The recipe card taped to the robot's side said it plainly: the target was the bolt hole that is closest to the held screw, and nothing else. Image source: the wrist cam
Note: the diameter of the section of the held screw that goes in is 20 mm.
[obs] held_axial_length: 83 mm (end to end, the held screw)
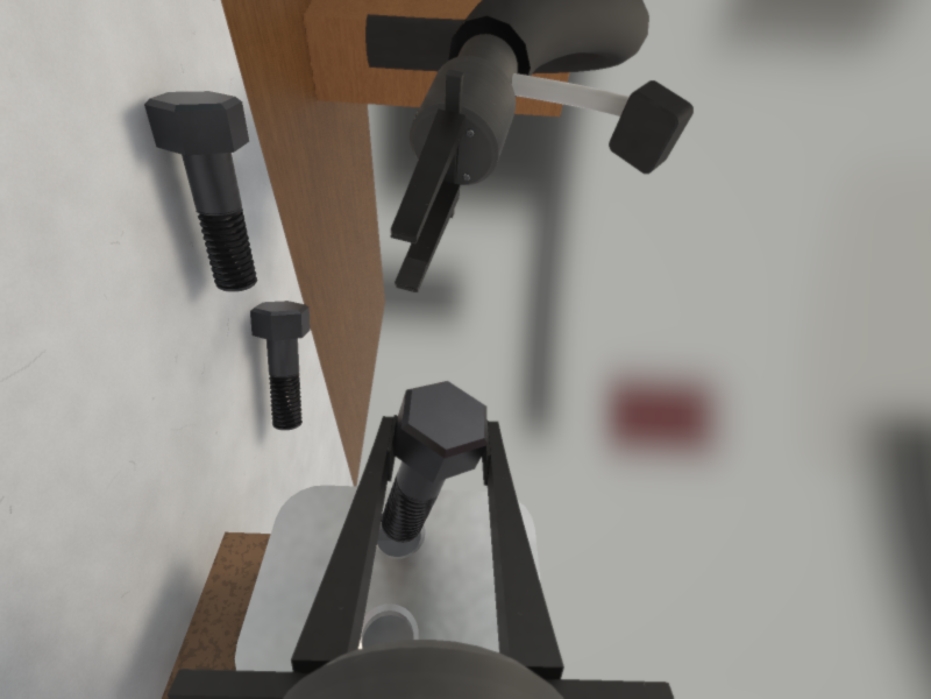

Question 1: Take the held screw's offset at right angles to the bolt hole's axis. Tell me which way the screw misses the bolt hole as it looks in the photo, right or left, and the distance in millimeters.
Right, 1.5 millimeters
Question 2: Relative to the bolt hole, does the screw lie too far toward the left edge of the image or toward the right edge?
It lies too far toward the right edge.
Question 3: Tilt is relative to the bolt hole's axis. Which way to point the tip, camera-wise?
Toward the camera.
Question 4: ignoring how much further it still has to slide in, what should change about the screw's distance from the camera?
make it closer
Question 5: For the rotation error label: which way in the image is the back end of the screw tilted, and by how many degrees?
Right, 13°
